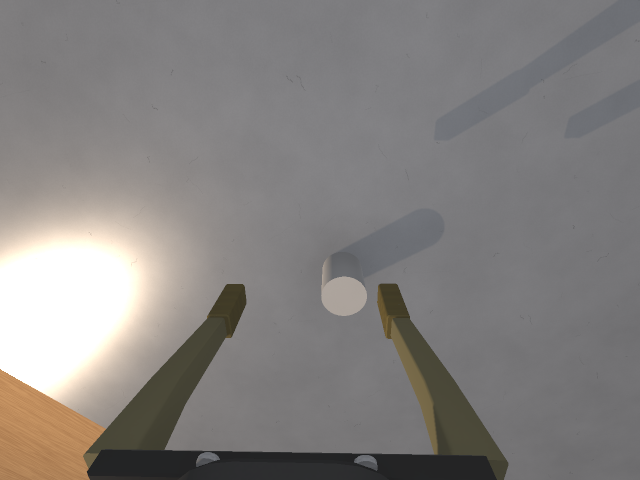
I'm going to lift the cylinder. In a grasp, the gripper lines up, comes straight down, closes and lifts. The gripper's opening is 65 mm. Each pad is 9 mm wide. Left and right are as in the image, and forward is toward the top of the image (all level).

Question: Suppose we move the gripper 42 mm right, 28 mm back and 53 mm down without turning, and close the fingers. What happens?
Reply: A finger hits the cylinder on the way in.
